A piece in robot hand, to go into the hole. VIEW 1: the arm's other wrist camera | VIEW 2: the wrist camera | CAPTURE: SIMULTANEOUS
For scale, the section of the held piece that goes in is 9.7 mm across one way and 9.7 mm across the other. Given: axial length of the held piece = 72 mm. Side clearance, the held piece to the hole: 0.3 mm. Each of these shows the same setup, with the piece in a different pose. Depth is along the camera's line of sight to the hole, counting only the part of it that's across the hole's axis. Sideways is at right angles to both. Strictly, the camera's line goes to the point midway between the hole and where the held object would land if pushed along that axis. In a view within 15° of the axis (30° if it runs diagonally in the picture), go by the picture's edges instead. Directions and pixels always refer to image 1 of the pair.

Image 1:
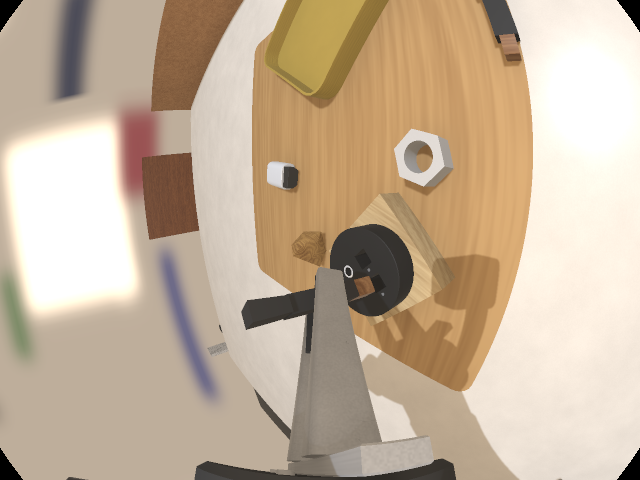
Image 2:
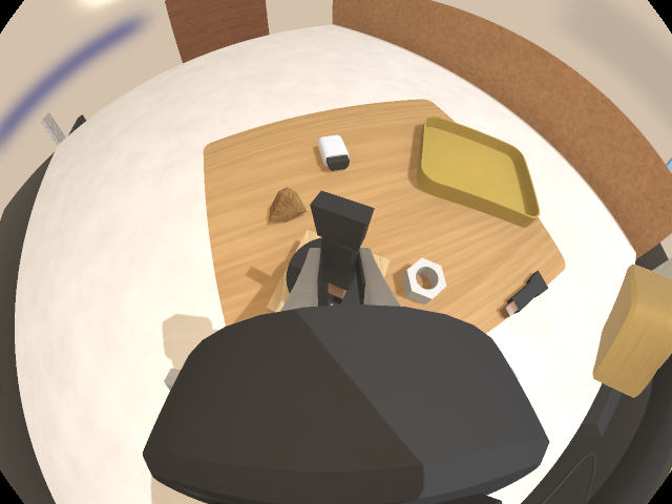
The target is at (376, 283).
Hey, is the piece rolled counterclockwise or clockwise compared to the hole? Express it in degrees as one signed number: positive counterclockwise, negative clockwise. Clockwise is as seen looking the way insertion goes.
-4
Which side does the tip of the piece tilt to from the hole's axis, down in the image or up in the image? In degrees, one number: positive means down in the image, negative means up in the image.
7
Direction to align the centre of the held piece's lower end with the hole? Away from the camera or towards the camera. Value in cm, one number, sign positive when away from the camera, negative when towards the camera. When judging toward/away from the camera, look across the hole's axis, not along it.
0.1

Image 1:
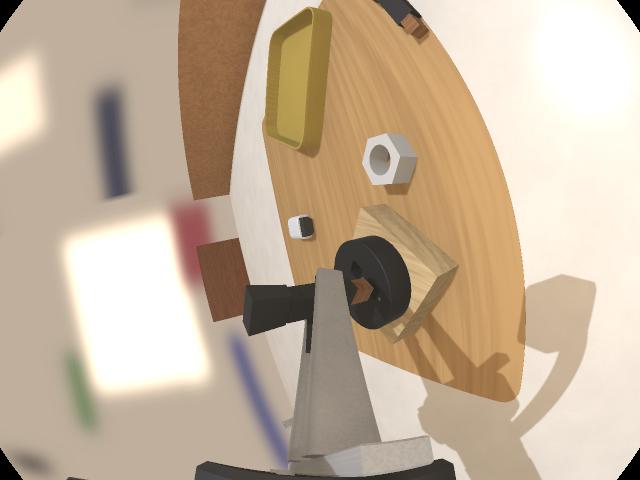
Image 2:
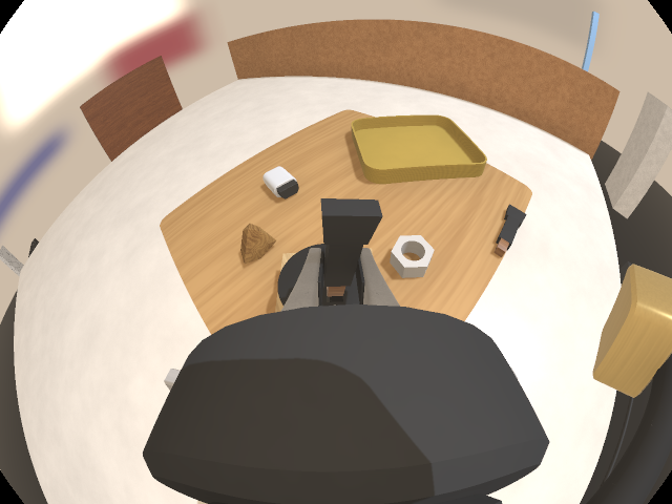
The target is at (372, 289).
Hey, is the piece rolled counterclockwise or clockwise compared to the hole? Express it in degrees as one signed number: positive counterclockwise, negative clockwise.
5
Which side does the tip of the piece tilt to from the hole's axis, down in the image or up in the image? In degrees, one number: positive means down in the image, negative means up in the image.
5
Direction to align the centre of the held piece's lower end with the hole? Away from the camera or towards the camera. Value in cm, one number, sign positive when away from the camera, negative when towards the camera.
-0.1

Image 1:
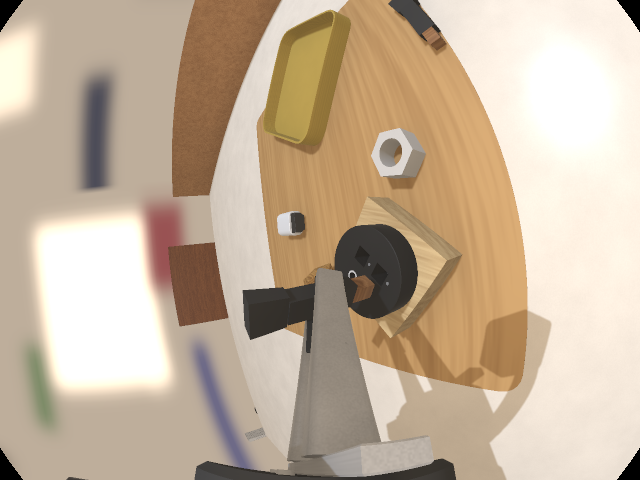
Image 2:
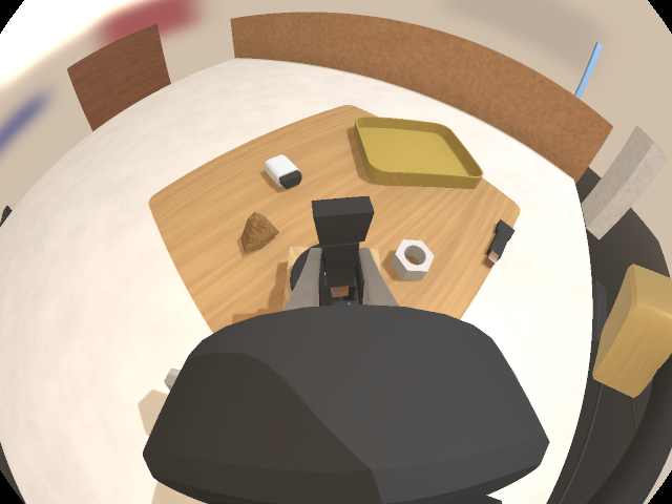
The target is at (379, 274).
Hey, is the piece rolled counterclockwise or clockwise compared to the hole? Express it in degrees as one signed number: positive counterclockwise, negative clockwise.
8
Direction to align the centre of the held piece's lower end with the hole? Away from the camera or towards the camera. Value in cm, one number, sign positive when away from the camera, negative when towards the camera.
-0.5
